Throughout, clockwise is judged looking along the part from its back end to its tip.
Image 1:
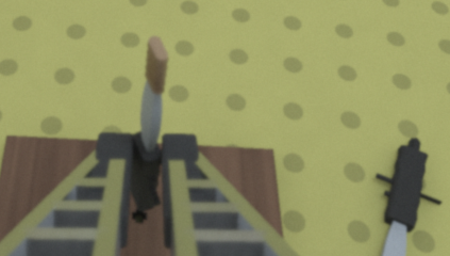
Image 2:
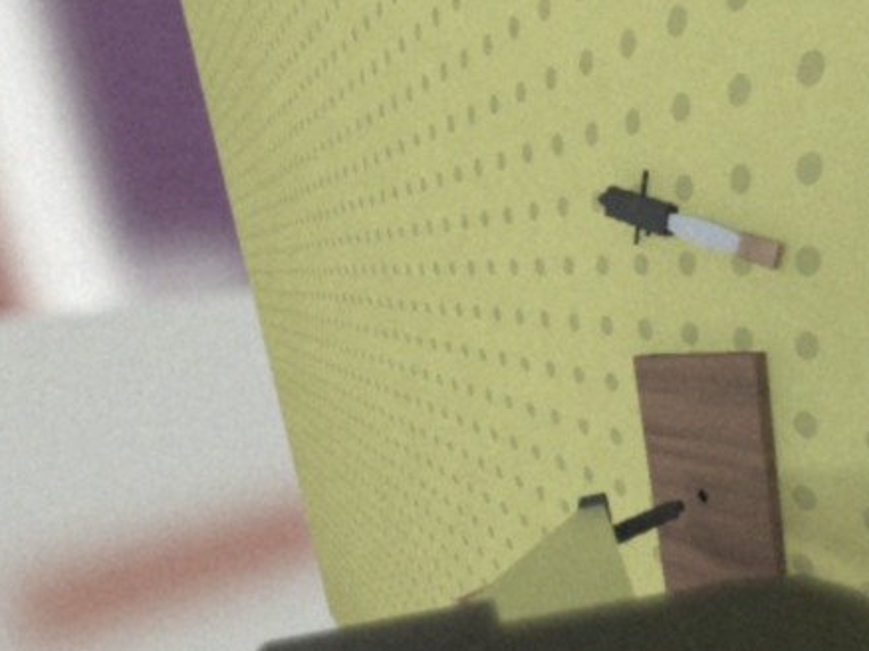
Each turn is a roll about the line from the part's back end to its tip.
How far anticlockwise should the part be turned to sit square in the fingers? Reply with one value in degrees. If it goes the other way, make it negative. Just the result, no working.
-22
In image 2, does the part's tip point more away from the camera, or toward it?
away
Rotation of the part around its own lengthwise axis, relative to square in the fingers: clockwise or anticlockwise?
anticlockwise
